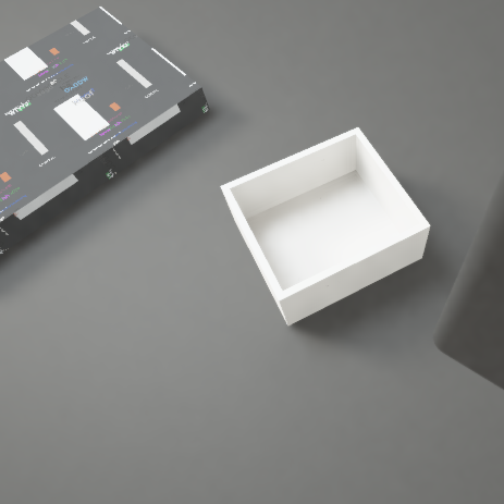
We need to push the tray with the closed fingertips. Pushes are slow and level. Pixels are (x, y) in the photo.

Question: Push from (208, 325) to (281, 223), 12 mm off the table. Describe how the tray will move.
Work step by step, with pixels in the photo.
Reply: In the photo, it goes mostly up.
The center of mass is at (324, 227).
The push's line passes left of the center of mass.
Pushing up, left of the center of mass, turns it clockwise.
Answer: It slides, and turns clockwise by about 15° (seen from above).
